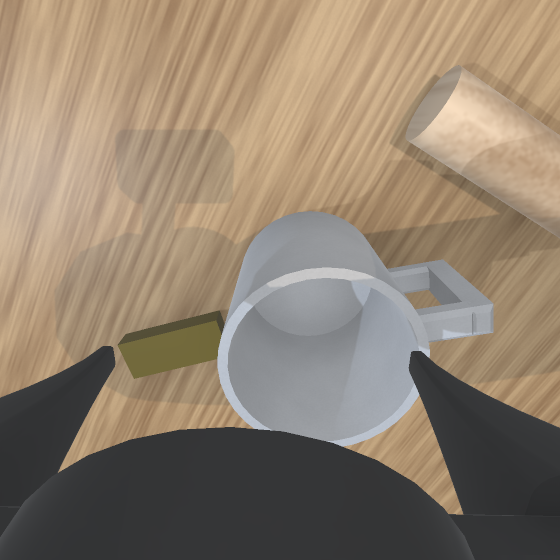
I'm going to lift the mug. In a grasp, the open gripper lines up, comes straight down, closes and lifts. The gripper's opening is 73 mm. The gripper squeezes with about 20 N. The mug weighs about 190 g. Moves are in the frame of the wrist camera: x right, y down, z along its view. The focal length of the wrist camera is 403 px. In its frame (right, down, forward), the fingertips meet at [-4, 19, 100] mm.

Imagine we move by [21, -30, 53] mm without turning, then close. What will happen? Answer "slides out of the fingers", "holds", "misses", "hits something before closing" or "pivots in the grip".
slides out of the fingers
